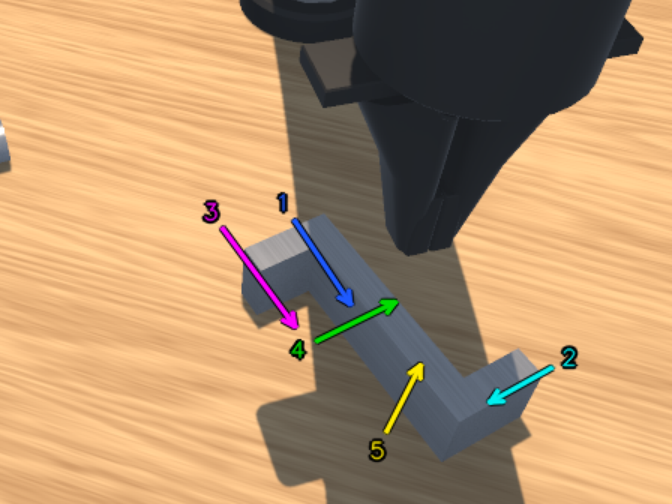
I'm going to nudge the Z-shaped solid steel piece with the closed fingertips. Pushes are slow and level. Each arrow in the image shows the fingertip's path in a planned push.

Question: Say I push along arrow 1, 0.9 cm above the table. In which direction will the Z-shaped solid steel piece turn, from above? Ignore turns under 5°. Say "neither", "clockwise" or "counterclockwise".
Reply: neither
